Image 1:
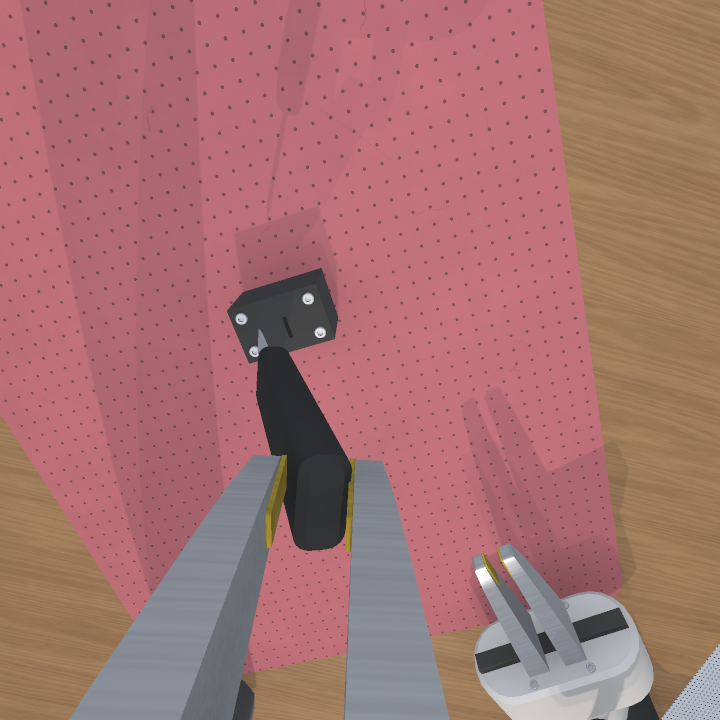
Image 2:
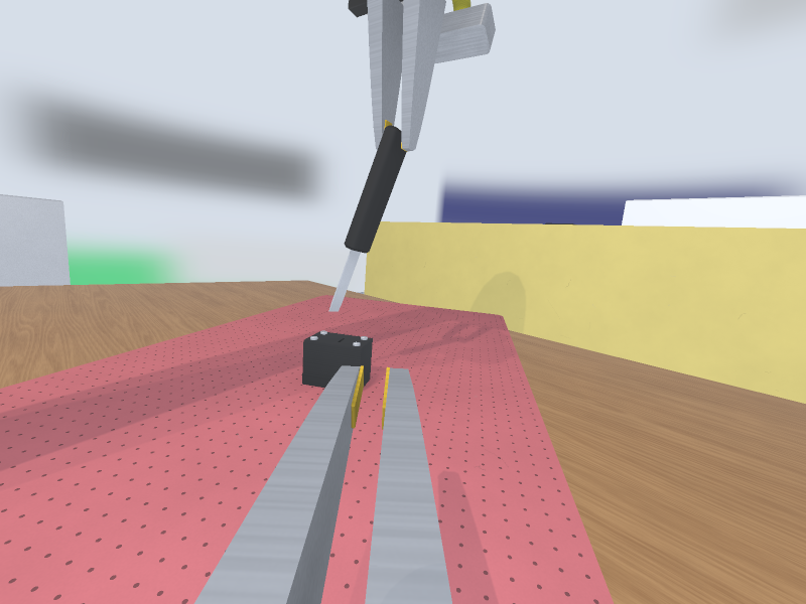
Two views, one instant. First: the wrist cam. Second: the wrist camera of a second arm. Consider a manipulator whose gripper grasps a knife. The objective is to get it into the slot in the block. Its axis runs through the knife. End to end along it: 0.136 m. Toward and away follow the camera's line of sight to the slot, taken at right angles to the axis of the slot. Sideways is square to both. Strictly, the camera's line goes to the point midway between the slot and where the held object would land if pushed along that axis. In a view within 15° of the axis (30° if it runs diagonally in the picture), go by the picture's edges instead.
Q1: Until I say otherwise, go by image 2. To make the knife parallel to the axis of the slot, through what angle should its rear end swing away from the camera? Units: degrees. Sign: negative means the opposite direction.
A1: 6
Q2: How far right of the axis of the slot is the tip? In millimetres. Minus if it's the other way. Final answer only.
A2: -6.9
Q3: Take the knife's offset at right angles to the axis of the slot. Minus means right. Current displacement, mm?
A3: 6.9 mm
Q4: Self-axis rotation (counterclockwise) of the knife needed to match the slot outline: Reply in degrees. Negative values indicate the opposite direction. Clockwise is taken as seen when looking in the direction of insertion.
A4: 24
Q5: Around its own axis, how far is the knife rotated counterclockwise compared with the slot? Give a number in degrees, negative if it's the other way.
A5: -24
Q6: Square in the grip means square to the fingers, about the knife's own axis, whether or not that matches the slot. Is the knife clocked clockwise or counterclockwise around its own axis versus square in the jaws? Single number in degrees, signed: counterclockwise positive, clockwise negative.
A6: -3
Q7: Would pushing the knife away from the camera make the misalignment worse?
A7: Yes
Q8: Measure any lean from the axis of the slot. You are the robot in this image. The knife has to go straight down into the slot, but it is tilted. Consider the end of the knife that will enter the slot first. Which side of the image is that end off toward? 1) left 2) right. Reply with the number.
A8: 1
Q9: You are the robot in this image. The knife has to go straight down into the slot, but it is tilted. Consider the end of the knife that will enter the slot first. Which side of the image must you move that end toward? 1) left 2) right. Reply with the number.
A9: 2
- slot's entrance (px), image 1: [287, 327]
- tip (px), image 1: [258, 340]
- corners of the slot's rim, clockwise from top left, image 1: [281, 317], [285, 316], [293, 337], [289, 338]
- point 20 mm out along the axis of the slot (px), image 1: [281, 342]
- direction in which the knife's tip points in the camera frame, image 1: [-0.28, -0.28, 0.92]
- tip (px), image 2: [333, 311]
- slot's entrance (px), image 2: [341, 340]
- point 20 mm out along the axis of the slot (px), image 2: [342, 314]
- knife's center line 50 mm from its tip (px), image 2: [356, 250]
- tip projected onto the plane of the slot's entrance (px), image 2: [332, 337]
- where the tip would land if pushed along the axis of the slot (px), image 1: [266, 325]
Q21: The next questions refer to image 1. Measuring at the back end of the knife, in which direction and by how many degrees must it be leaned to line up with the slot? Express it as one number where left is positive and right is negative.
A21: +12°
